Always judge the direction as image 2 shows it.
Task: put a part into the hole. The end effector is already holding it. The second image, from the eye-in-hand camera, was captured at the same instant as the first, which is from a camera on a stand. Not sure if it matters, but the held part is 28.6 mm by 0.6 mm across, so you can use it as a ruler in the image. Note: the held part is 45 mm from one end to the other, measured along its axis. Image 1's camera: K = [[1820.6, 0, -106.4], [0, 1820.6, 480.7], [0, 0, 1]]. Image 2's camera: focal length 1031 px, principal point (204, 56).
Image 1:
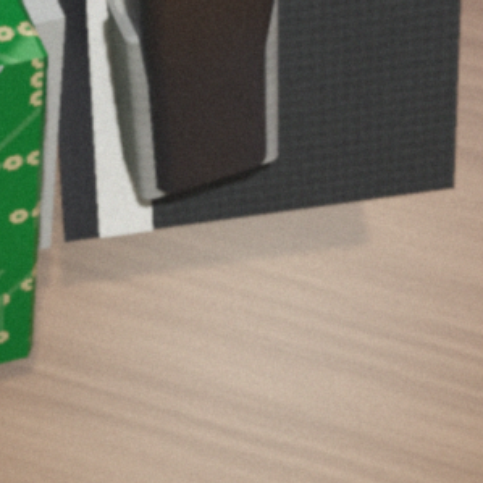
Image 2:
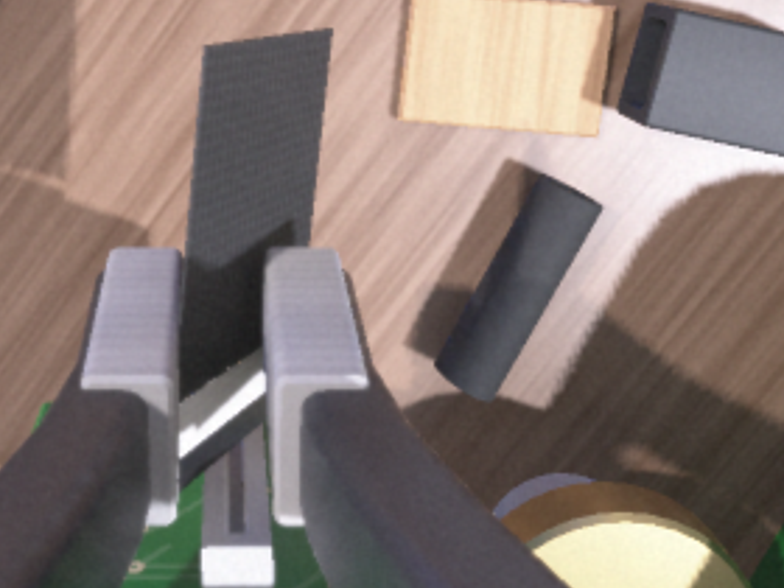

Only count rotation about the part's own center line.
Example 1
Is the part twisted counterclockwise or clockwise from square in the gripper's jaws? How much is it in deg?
clockwise, 30 degrees
